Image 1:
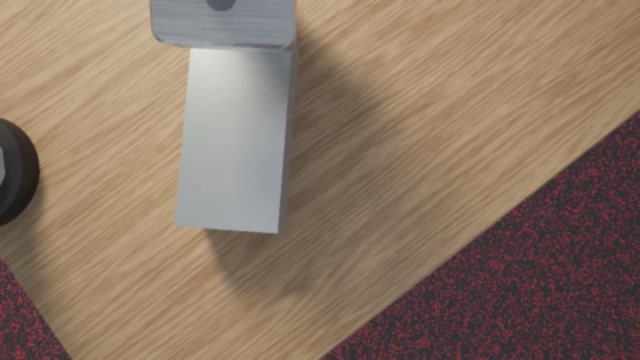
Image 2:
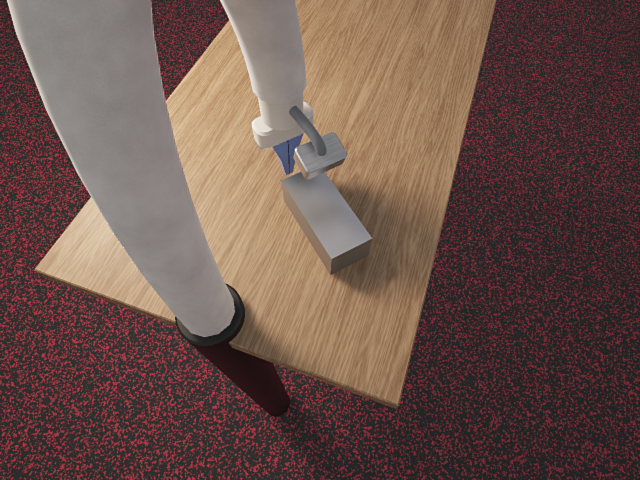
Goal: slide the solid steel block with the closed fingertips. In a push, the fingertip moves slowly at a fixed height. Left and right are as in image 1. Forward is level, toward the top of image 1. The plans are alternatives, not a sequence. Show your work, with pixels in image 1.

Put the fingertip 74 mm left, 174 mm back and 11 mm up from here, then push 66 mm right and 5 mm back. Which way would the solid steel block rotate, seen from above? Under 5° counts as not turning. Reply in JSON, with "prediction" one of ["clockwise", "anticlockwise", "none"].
Center of mass: (244, 120)
Path: (150, 204) to (242, 210)
Looking along the push, its line passes 64 mm right of the center of mass.
Pushing on the right turns it counterclockwise.
Answer: {"prediction": "anticlockwise"}

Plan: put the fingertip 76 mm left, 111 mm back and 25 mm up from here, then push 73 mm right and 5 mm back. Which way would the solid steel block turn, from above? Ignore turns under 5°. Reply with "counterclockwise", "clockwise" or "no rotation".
Center of mass: (244, 120)
Path: (142, 112) to (247, 119)
The line of the push goes through the center of mass.
That leaves almost no lever to turn it.
Answer: no rotation

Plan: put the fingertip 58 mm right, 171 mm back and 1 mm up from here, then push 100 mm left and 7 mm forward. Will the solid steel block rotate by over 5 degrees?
Center of mass: (244, 120)
Path: (334, 199) to (200, 189)
Looking along the push, its line passes 51 mm left of the center of mass.
Pushing on the left turns it clockwise.
Answer: Yes

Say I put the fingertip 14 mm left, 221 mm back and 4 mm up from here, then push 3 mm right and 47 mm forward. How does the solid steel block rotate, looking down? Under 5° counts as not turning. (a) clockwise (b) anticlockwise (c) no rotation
Center of mass: (244, 120)
Path: (234, 268) to (240, 203)
Looking along the push, its line passes 1 mm left of the center of mass.
That leaves almost no lever to turn it.
Answer: c

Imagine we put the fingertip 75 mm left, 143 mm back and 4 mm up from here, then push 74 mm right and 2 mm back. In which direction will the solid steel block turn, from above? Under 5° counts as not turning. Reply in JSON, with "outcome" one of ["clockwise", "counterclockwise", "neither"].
Center of mass: (244, 120)
Path: (154, 161) to (253, 164)
Looking along the push, its line passes 29 mm right of the center of mass.
Pushing on the right turns it counterclockwise.
Answer: {"outcome": "counterclockwise"}
